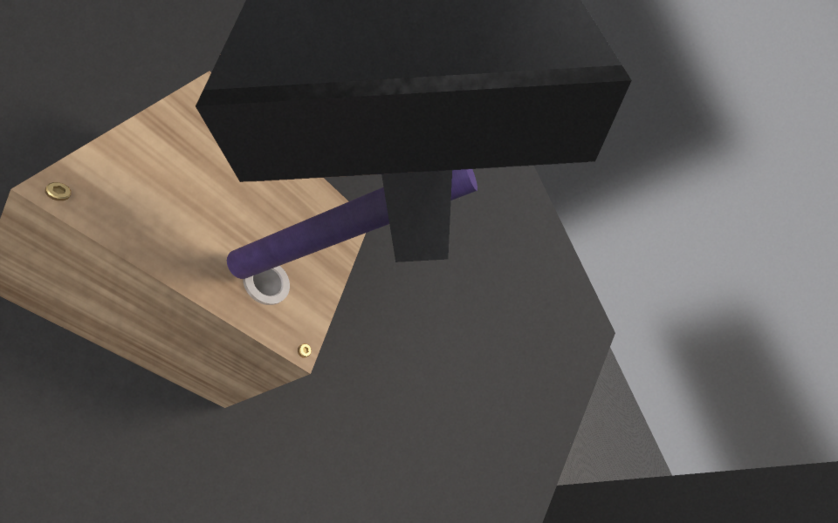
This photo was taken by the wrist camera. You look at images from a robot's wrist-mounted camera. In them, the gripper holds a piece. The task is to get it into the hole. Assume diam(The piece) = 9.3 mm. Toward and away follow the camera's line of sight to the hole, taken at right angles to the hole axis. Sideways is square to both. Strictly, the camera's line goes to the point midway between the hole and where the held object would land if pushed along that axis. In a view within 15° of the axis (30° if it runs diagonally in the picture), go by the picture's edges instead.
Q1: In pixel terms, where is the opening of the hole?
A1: (268,281)
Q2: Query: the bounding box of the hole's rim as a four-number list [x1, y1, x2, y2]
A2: [253, 267, 282, 295]
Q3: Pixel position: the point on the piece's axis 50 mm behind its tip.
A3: (379,208)
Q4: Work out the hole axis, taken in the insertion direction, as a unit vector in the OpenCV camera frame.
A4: [-0.75, 0.40, 0.53]
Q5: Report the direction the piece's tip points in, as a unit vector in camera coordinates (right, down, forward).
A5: [-0.89, 0.29, 0.35]
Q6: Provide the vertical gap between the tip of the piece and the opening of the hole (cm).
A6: 0.26 cm
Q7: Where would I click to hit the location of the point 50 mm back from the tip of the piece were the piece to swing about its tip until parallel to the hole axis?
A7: (345,181)
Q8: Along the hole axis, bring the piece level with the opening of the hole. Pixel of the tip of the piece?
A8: (235,267)
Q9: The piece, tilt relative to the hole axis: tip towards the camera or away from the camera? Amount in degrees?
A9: Towards, 9 deg
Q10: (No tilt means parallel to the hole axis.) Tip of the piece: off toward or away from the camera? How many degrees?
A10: Toward, 9°
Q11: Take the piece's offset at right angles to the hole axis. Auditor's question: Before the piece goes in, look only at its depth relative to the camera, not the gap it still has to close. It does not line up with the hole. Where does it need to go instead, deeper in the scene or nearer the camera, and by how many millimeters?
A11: Deeper in the scene, 6.0 mm
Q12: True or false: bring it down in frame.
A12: True
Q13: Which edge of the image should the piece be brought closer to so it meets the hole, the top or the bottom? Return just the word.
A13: bottom
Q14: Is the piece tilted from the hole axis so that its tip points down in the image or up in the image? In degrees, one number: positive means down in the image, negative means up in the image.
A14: -12
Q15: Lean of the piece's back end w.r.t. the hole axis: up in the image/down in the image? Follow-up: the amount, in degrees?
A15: Down, 12 deg
